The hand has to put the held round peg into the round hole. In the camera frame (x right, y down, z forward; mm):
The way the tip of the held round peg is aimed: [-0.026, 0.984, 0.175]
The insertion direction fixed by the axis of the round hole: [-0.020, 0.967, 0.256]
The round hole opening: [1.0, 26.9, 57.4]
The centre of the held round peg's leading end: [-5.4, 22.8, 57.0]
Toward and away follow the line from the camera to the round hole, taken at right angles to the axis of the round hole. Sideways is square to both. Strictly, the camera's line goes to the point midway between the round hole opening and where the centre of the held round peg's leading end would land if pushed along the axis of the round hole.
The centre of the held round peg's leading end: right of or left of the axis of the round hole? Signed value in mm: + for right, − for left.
-6.5

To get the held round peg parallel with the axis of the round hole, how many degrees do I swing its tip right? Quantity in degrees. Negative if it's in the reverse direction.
+0.5

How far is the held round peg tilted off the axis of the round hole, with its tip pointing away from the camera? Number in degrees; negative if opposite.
-4.7

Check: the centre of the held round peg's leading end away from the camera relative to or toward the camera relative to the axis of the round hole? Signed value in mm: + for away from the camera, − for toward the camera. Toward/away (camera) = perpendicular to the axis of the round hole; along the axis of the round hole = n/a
+0.8
